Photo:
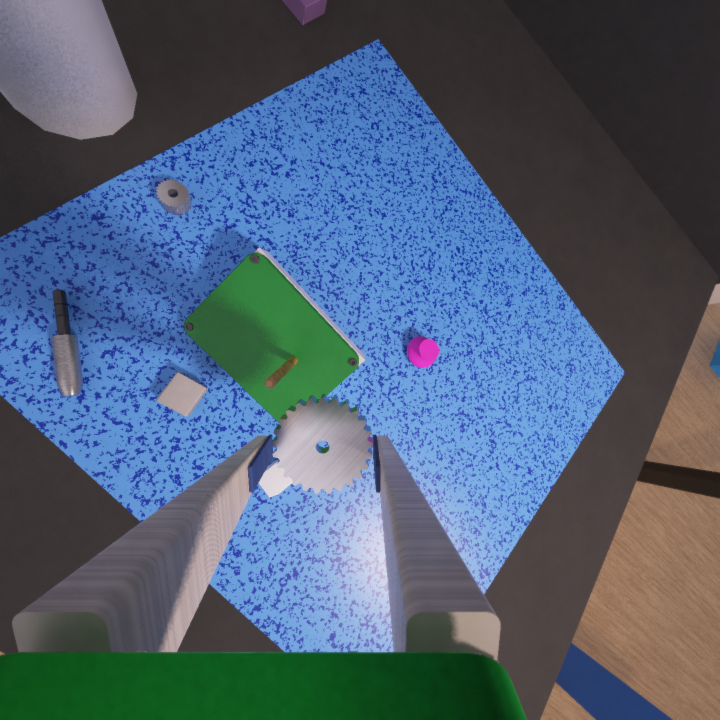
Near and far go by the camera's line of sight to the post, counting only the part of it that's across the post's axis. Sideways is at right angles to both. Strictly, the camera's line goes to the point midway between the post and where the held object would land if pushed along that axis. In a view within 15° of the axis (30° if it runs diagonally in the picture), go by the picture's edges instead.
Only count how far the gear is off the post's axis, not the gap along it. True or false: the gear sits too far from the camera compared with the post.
True

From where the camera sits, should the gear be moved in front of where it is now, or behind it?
in front

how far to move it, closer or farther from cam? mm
closer, 10.5 mm

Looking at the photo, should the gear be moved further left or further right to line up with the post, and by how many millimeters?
Further left, 38.3 mm

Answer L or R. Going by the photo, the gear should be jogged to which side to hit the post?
L

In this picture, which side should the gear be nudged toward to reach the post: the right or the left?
It should be nudged toward the left.
